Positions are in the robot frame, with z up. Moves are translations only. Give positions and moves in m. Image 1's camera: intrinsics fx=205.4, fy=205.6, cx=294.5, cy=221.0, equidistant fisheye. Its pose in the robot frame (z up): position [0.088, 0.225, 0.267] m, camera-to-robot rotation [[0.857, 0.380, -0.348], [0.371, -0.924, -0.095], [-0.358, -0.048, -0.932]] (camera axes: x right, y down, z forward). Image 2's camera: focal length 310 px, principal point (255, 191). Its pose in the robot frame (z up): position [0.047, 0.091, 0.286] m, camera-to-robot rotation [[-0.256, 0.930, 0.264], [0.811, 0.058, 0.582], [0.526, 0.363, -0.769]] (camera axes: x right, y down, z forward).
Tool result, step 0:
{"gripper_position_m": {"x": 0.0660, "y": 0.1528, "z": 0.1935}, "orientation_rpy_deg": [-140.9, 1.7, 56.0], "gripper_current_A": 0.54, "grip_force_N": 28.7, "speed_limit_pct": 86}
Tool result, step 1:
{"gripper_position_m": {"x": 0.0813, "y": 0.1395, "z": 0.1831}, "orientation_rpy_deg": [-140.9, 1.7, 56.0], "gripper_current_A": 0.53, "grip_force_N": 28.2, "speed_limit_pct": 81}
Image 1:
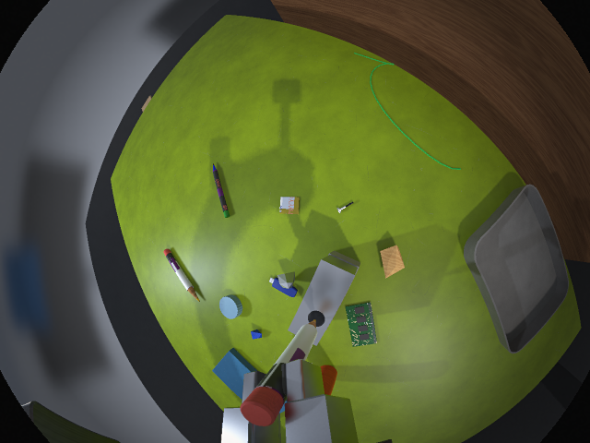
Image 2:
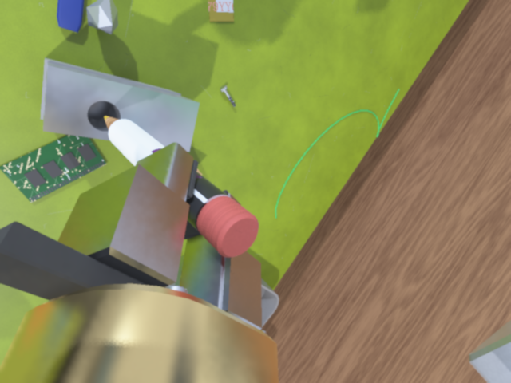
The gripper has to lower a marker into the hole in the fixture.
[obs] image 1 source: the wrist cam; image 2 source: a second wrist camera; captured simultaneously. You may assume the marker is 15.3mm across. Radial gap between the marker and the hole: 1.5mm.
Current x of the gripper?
0.0813 m

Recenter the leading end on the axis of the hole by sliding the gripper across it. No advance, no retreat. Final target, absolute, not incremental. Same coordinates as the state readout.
{"x": 0.0815, "y": 0.1396, "z": 0.1831}

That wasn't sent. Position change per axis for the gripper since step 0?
{"x": 0.0153, "y": -0.0133, "z": -0.0104}
